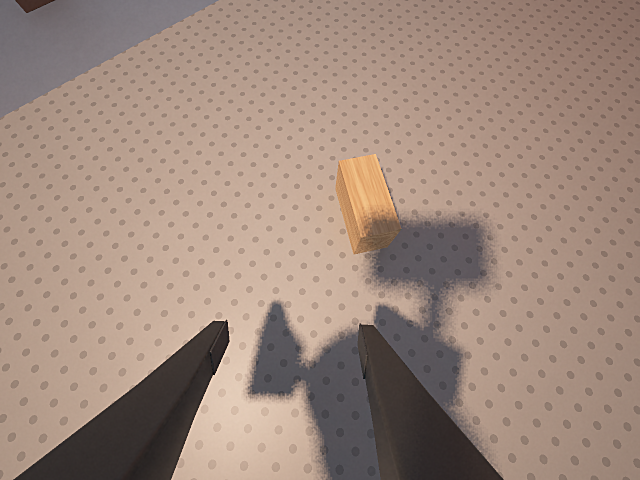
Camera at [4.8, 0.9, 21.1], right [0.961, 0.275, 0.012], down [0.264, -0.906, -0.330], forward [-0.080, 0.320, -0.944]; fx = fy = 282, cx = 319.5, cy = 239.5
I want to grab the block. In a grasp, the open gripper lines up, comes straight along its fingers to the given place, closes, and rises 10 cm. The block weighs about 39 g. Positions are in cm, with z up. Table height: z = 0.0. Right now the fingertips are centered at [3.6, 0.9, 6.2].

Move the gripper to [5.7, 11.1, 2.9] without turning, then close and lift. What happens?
It's held firmly, and lifts cleanly.

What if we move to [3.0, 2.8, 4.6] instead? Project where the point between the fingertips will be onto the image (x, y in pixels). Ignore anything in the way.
[296, 295]

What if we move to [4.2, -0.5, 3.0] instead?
[300, 360]

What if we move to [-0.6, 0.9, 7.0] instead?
[209, 306]

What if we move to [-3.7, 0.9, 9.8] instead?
[114, 277]
